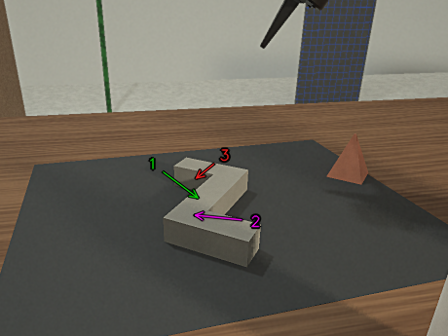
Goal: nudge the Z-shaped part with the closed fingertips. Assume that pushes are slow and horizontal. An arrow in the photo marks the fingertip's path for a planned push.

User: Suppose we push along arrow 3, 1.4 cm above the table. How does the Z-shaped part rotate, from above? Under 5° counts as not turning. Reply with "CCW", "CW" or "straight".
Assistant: CCW
